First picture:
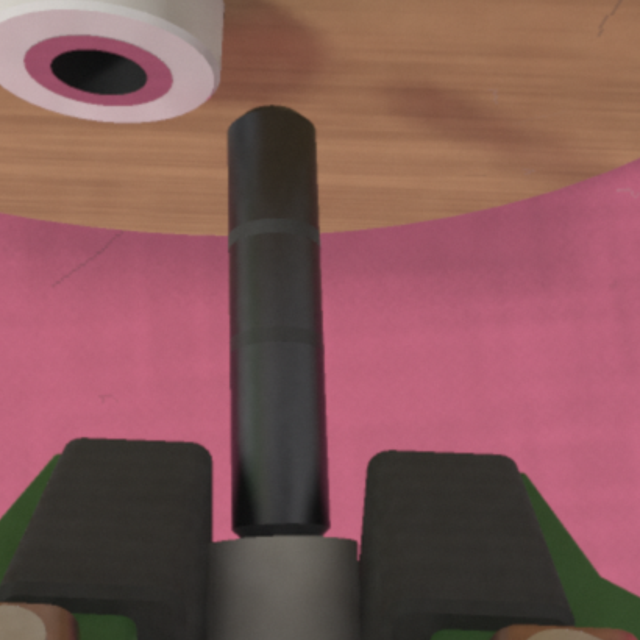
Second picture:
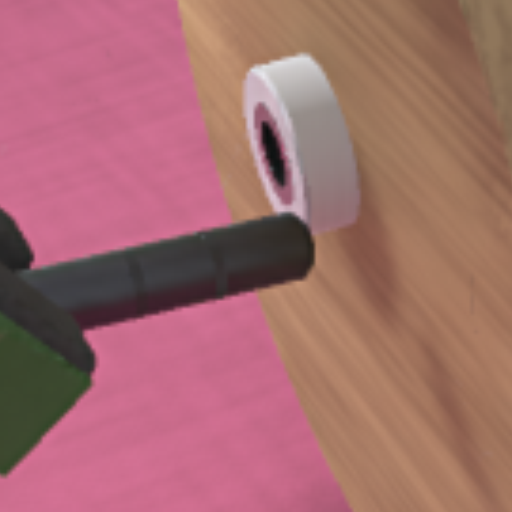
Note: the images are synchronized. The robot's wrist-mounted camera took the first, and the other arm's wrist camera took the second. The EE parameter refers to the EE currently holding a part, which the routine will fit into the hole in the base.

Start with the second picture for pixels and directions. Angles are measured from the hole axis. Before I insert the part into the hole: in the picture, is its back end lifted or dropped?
Lifted
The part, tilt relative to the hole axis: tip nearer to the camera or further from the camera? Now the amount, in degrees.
further, 6°
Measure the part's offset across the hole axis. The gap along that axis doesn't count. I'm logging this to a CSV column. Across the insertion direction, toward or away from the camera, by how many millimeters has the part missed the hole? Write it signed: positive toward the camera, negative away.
8.7
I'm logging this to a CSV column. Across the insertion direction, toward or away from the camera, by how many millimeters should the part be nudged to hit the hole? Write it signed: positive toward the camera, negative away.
-8.7
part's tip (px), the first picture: (271, 121)
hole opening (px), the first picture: (99, 72)
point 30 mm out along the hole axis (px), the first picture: (66, 511)
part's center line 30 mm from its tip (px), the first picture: (281, 544)
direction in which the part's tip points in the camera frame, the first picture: [-0.02, -0.97, 0.25]
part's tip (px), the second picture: (305, 243)
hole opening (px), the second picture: (274, 154)
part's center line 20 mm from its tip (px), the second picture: (96, 291)
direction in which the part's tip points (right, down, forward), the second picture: [0.87, -0.25, 0.42]
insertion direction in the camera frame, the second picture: [0.90, -0.30, 0.32]
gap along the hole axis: 1.7 mm
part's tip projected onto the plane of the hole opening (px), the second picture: (322, 238)
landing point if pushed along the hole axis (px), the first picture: (272, 99)
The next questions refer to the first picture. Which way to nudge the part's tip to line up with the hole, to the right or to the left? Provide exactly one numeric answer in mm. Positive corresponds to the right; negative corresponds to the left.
-12.2
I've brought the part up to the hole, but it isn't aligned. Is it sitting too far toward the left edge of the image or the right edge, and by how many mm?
The right edge, 12.2 mm
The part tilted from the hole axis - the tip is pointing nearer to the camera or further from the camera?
further
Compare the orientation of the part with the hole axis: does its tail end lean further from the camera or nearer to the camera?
nearer
